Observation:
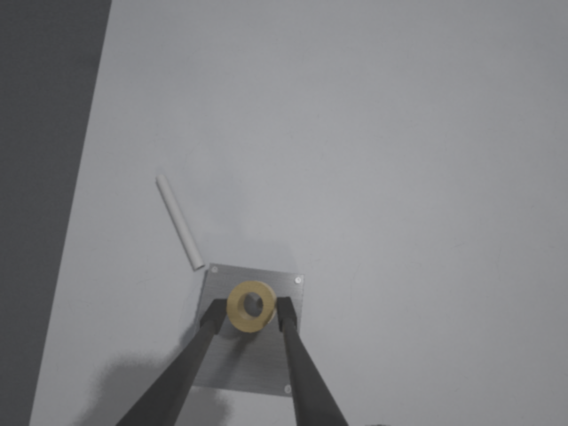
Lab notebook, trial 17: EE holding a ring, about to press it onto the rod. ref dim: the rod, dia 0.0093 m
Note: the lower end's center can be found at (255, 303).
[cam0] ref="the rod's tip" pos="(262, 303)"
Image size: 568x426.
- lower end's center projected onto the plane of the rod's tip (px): (255, 304)
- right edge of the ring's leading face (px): (277, 304)

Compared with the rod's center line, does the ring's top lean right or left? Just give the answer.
left

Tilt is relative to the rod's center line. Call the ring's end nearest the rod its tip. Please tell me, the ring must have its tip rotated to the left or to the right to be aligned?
To the left.

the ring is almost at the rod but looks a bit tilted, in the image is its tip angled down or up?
its tip is angled up.

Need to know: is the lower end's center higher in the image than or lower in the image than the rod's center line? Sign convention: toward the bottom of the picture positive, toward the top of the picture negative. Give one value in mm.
0
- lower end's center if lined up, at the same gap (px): (262, 303)
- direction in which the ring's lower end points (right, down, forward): [0.09, 0.28, 0.96]

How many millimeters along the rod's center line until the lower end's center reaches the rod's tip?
Unclear when looking along the axis: roughly 0 to 11 mm. A side view would help.
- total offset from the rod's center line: 5 mm
